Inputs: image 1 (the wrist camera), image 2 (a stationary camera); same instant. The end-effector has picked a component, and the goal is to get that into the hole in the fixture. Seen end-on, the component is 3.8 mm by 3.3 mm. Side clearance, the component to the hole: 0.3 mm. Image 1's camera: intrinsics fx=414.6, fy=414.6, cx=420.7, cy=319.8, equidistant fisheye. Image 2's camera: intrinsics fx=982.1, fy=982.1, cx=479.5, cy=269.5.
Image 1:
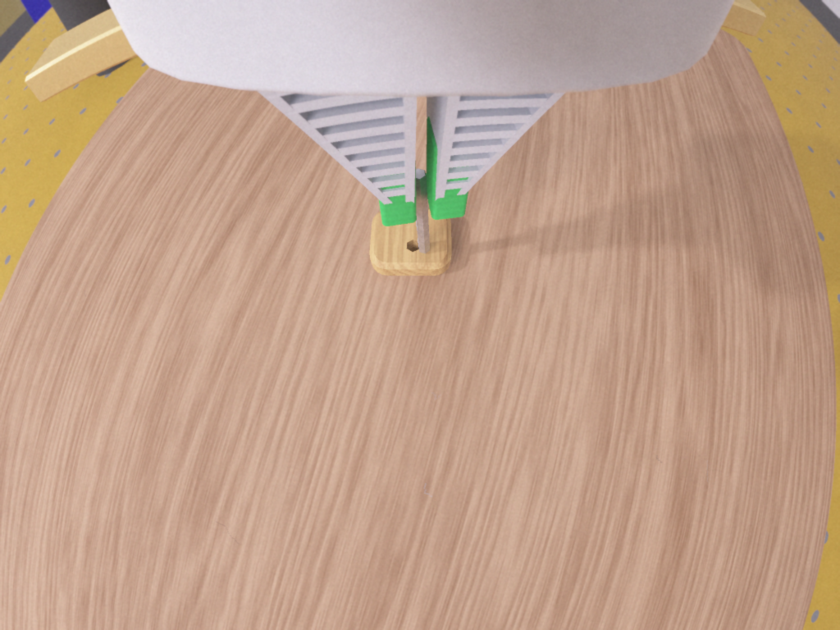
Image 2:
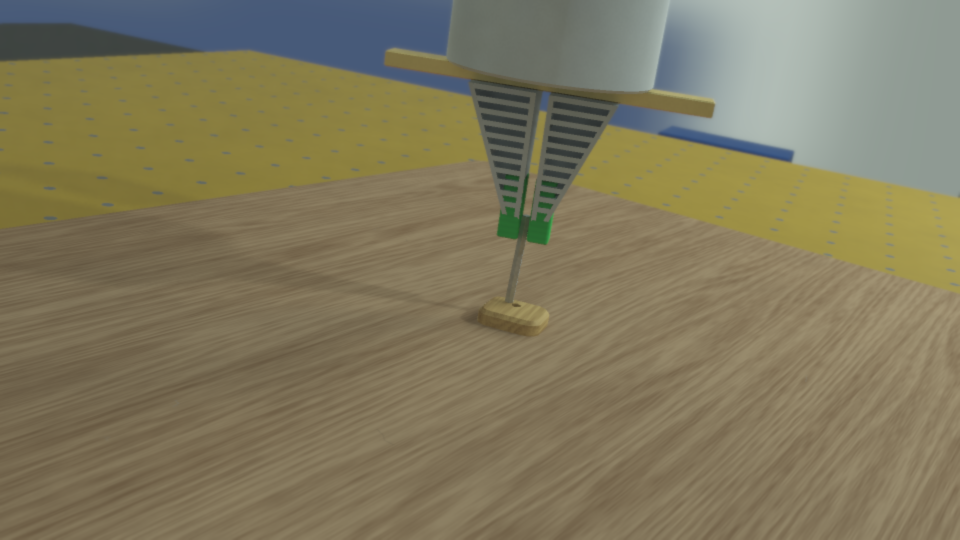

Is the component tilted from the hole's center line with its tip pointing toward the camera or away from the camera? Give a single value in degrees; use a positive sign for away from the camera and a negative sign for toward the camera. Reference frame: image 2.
0
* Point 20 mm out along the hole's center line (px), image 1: (411, 208)
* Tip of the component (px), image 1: (424, 248)
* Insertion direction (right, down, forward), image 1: [0.01, 0.34, 0.94]
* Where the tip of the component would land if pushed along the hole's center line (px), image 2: (508, 302)
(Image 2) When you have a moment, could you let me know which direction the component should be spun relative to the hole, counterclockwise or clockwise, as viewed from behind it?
Clockwise
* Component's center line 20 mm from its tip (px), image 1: (421, 212)
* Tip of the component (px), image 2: (508, 301)
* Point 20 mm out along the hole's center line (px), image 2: (524, 258)
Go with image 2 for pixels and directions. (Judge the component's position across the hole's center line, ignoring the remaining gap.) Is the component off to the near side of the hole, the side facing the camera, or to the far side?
far
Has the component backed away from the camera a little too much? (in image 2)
Yes
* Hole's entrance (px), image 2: (516, 305)
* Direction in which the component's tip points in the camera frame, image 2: [-0.18, 0.94, 0.30]
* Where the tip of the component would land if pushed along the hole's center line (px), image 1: (424, 249)
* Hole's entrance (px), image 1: (413, 245)
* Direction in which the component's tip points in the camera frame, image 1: [0.04, 0.33, 0.94]
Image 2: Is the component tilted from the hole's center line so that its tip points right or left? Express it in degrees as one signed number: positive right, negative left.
-2
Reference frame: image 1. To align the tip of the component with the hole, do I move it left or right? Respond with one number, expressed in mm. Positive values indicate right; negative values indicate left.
-3.4
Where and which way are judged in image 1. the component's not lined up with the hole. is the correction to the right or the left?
to the left
